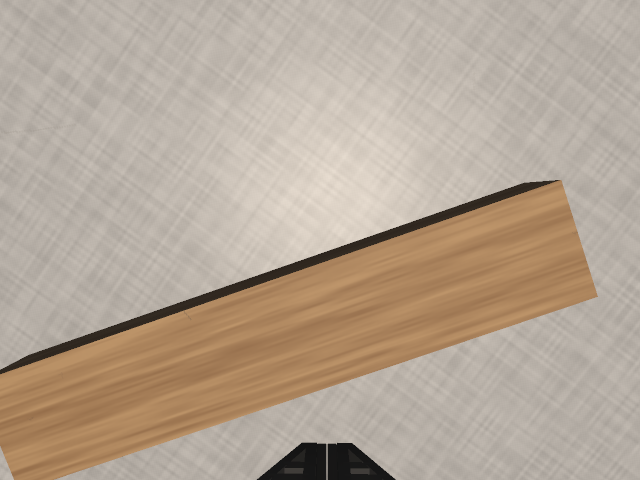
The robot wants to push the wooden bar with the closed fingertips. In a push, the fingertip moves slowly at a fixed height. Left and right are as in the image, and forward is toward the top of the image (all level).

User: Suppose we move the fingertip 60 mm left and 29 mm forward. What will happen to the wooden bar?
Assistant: It slides, and turns clockwise by about 20° (seen from above).
